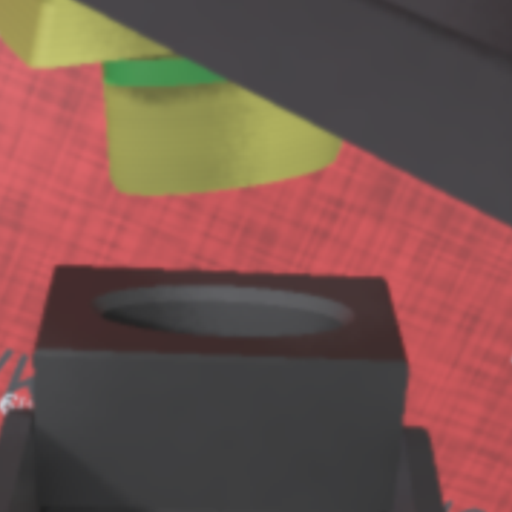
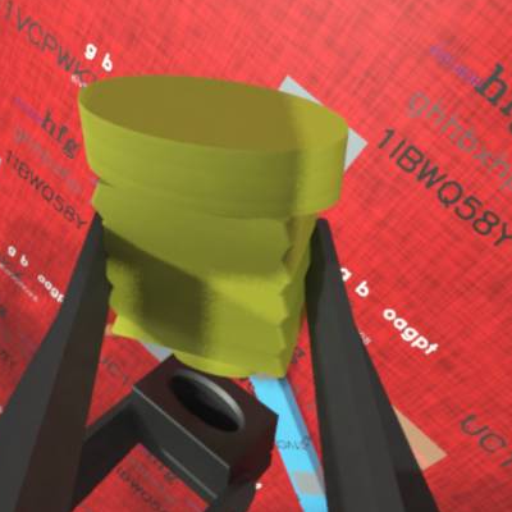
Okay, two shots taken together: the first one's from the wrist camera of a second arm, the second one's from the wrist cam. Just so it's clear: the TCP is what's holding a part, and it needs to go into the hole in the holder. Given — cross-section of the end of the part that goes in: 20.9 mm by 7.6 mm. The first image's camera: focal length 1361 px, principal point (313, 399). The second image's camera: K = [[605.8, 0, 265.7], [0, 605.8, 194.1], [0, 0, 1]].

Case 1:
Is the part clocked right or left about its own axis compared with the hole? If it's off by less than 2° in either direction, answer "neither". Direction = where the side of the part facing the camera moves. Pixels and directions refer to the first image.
Right
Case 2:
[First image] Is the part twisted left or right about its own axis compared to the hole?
Right
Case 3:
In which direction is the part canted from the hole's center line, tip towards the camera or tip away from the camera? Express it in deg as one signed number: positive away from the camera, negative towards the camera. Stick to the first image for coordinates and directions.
0
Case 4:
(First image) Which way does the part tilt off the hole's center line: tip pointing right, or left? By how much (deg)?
Right, 4°
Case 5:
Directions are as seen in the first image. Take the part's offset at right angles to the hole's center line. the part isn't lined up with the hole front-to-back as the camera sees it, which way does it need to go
forward, toward the camera
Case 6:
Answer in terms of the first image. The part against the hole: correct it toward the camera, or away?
toward the camera
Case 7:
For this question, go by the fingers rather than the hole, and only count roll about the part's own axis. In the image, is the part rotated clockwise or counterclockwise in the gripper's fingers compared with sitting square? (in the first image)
clockwise
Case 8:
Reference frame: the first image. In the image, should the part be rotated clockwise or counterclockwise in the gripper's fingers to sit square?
counterclockwise
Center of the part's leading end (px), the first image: (229, 172)
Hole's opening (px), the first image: (223, 310)
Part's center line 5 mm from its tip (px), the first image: (227, 115)
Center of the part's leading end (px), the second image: (214, 360)
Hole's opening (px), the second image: (204, 399)
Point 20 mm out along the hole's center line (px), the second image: (206, 343)
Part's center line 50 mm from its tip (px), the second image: (210, 174)
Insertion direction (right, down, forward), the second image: [-0.09, 0.80, 0.59]
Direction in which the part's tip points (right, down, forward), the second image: [-0.03, 0.83, 0.56]
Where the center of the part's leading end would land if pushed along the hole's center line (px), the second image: (213, 392)
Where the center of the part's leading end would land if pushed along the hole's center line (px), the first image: (223, 296)
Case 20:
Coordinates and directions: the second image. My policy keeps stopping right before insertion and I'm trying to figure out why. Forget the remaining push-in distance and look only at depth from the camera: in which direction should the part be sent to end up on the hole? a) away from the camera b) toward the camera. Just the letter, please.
b
